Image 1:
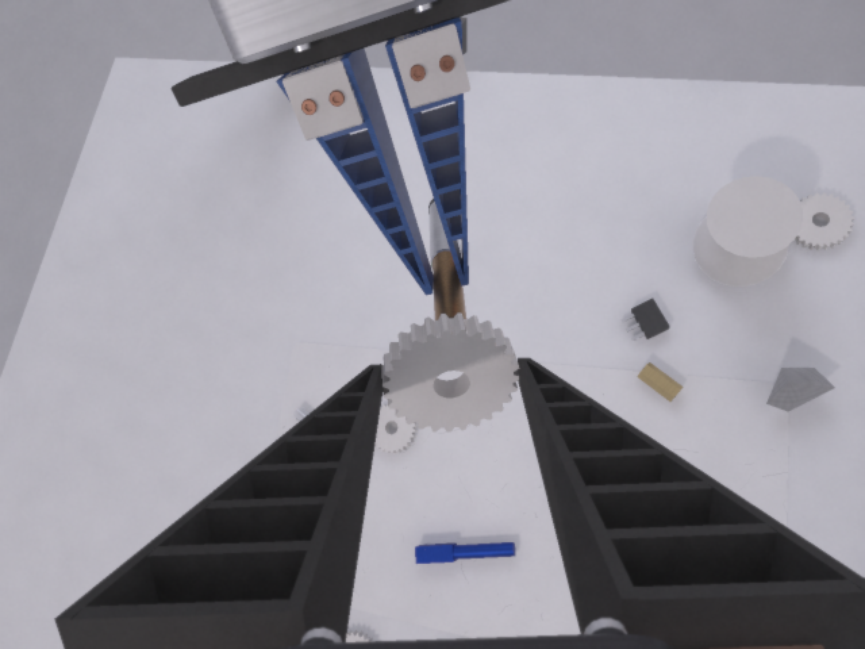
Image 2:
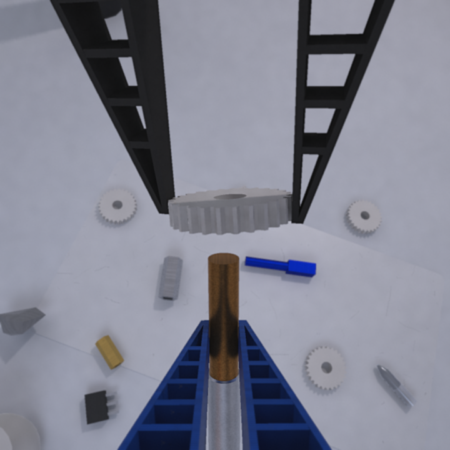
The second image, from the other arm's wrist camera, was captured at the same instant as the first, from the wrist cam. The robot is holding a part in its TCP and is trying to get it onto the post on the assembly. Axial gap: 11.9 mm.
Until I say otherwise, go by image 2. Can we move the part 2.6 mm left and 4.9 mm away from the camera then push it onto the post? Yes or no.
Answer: No. That move goes the wrong way. Swing the part's rear end 4° right and 4° towards the camera, pivoting on its leading end. Shift the part 2.6 mm left and 4.9 mm towards the camera. Then push it straight on.
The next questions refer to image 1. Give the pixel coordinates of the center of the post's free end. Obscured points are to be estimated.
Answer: (451, 330)
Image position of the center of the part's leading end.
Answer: (448, 367)
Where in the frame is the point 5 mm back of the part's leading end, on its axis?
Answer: (450, 378)
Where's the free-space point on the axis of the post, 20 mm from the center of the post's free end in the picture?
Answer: (454, 369)
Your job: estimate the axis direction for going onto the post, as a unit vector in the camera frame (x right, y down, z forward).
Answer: [-0.02, -0.56, 0.83]
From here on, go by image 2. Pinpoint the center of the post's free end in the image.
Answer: (223, 258)
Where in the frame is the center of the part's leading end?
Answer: (231, 219)
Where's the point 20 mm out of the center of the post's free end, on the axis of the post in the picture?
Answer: (223, 199)
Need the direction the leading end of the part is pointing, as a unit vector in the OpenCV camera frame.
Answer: [0.06, 0.97, 0.22]
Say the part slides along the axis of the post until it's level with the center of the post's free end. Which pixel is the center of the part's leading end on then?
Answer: (231, 253)
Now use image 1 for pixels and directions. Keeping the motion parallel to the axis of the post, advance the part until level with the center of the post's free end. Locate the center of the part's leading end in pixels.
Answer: (447, 344)
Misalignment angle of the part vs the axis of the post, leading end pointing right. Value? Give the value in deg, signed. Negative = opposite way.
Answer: -4
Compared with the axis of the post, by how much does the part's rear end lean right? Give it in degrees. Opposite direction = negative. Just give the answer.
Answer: 4
